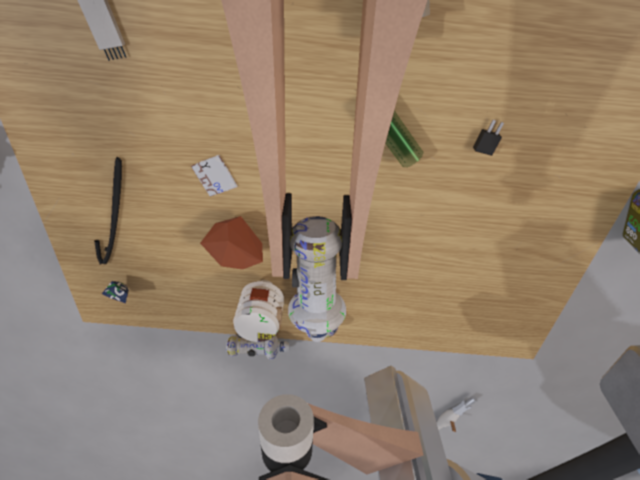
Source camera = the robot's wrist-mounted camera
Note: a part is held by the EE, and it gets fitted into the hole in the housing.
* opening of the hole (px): [285, 419]
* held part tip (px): [317, 336]
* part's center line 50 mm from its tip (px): [316, 236]
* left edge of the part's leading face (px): [310, 336]
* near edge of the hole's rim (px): [285, 433]
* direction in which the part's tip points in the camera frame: [0.01, 0.80, 0.60]
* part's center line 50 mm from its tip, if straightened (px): [321, 236]
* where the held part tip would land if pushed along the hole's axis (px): [317, 349]
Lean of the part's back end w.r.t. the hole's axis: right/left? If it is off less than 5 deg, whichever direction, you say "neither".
neither
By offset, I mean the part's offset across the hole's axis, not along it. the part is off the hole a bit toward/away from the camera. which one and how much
away, 30.1 mm
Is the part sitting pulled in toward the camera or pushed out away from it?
Pushed out away from the camera, 30.1 mm.
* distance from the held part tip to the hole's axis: 32.3 mm
